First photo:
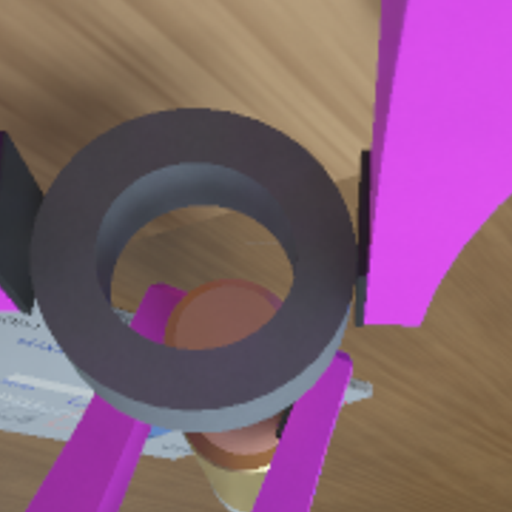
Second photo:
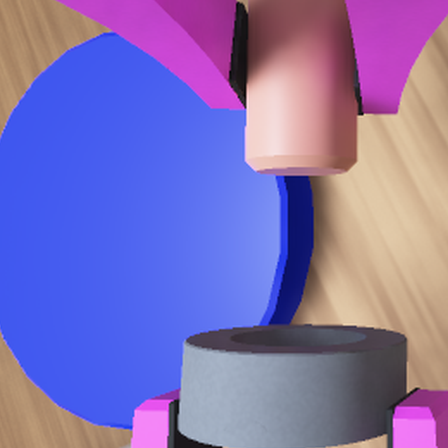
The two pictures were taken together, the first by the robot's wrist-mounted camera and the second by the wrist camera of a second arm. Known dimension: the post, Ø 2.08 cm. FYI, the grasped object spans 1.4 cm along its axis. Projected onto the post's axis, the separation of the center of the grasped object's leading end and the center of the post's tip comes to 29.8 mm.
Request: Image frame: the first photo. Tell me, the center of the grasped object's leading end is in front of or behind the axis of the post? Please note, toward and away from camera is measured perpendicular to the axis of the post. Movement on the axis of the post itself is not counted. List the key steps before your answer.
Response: The first photo: leading end at (204, 289), post at (229, 336)
The second photo: leading end at (299, 336), post at (302, 171)
Let g be the gap along the axis, d the offset away from the first photo's camera, and s the offset to the right in the first photo
s ≈ -1.7 mm
In the first photo it looks 6.7 mm out along the axis: 0.3 g + 0.95 d + 0.01 s = 6.7
In the second photo it looks 29.4 mm out along the axis: 1.0 g + 0.07 d + 0.07 s = 29.4
Solving: g = 29.7 mm, d = -2.3 mm
So: In front
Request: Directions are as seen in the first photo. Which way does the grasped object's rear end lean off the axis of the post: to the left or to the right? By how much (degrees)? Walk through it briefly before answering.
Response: Leading end at (204, 289)
10 mm back along its center line: (199, 264)
If it were straight, that would be at (196, 263)
The difference has a component of 2.4 px to the right
At about 8.23 px/mm, that's 2.4 / 8.23 = 0.3 mm
Its rear end leans asin(0.3 / 10) = 2° that way, so its leading end points to the left
So: 2° right
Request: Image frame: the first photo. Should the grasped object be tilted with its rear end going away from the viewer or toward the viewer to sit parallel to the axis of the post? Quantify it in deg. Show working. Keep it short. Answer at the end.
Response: Leading end at (204, 289)
10 mm back along its center line: (199, 264)
If it were straight, that would be at (196, 263)
The difference has a component of 1.9 px toward the viewer
At about 7.62 px/mm, that's 1.9 / 7.62 = 0.2 mm
Its rear end leans asin(0.2 / 10) = 1° that way, so its leading end points away from the viewer
So: 1° away
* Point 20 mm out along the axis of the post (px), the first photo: (218, 295)
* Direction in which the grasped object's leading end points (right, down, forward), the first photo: [-0.15, 0.24, 0.96]
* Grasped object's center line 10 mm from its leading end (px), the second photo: (296, 395)
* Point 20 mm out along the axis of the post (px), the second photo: (301, 279)
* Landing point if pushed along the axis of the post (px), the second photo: (300, 170)
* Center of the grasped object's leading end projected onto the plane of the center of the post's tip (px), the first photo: (222, 351)
